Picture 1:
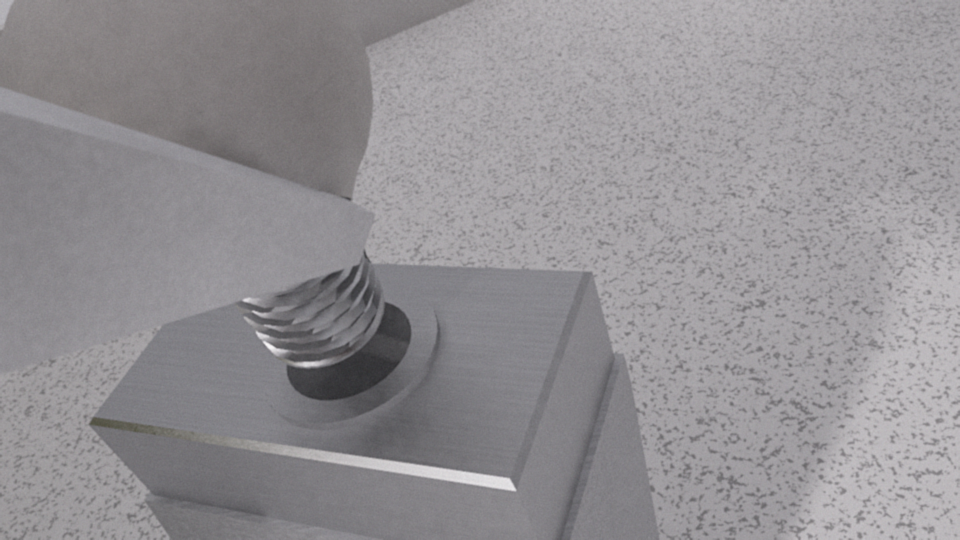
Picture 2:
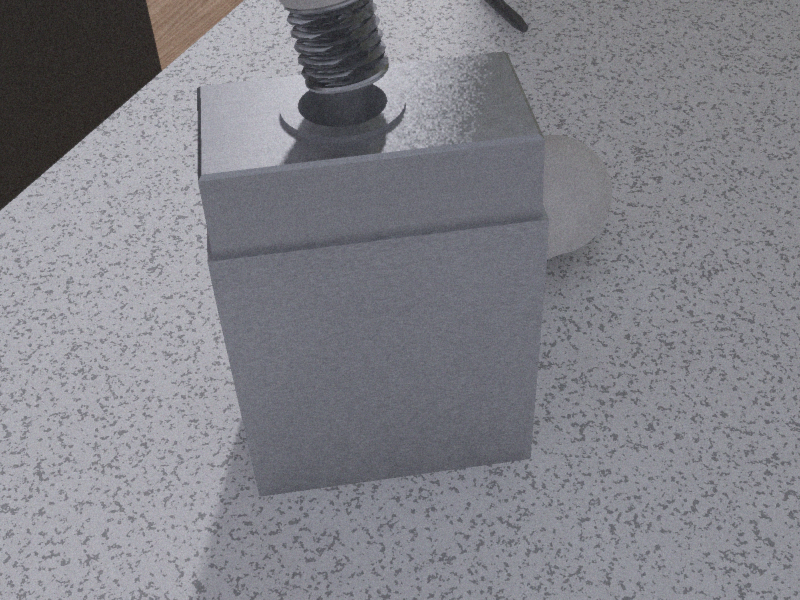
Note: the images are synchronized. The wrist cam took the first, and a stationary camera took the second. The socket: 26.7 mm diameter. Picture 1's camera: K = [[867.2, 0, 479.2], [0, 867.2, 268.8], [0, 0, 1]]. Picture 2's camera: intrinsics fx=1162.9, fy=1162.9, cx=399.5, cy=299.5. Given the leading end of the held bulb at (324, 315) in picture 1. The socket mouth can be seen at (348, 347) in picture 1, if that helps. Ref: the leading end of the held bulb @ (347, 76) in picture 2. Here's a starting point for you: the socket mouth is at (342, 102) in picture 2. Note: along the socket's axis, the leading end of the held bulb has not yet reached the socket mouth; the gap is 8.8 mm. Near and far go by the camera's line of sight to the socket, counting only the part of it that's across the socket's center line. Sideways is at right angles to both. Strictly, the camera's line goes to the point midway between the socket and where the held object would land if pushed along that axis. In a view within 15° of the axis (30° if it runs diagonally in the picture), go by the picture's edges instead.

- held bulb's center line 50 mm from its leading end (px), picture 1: (216, 130)
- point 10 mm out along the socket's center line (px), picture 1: (329, 313)
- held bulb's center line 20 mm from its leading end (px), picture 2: (331, 11)
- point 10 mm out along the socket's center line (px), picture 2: (339, 72)
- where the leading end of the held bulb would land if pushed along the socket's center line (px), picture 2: (350, 102)
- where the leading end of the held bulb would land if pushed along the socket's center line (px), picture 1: (340, 344)

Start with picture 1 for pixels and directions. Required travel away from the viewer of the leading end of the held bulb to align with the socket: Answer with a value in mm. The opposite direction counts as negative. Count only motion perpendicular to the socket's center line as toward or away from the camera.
-2.0

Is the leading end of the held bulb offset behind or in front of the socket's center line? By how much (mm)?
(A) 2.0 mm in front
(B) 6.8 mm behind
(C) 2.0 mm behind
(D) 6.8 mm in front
C

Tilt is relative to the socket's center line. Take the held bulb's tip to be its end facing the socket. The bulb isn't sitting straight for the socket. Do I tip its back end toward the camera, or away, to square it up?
Away

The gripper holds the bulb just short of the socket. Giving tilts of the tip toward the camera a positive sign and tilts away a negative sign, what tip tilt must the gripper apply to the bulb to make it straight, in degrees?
+11°
